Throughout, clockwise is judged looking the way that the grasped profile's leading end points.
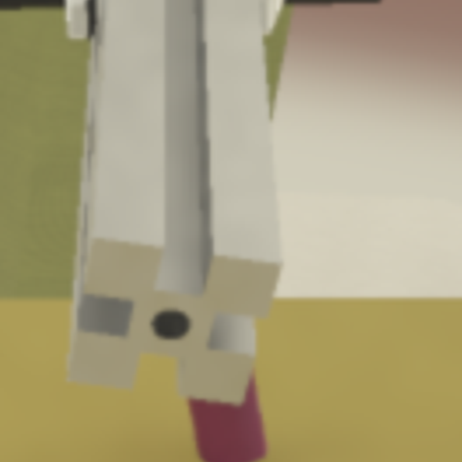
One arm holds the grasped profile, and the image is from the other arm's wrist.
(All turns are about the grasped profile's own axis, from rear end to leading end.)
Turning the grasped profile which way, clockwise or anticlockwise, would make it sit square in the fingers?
clockwise

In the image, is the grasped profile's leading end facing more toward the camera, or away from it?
toward
